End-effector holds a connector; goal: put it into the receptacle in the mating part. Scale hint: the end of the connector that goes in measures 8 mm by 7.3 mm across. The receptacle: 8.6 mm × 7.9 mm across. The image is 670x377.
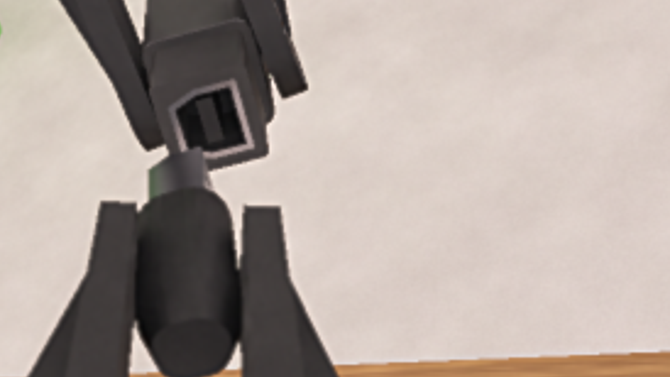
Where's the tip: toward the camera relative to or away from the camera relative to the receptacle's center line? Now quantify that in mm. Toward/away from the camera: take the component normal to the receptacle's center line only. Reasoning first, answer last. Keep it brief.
Tip at (181, 181), receptacle at (209, 122)
Gap along the axis ≈ 11.9 mm
Pushed straight in, it lands at (182, 141)
Its miss has a component of 18.6 px away from the camera
Scale that way ≈ 6.88 px/mm
Offset = 18.6 / 6.88 = 2.7 mm
So: away, 2.7 mm
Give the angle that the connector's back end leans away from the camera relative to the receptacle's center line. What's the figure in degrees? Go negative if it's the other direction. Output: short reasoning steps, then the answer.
If it were straight, the connector would be seen about 26° from end-on
It's seen about 26° from end-on
Its back end leans 26 - 26 = 0°
So: 0
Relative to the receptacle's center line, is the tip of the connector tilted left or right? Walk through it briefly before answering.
Tip at (181, 181)
30 mm back along its center line: (189, 303)
If it were straight, that would be at (179, 306)
The difference has a component of 9.4 px right
At about 9.37 px/mm, that's 9.4 / 9.37 = 1.0 mm
Its back end leans asin(1.0 / 30) = 2° that way, so its tip points left
So: left
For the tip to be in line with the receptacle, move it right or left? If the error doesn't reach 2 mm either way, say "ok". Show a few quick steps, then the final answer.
Tip at (181, 181), receptacle at (209, 122)
Gap along the axis ≈ 11.9 mm
Pushed straight in, it lands at (182, 141)
Its miss has a component of 27.9 px left
Scale that way ≈ 7.52 px/mm
Offset = 27.9 / 7.52 = 3.7 mm
So: right
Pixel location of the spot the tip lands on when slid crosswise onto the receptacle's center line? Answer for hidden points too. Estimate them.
(211, 161)
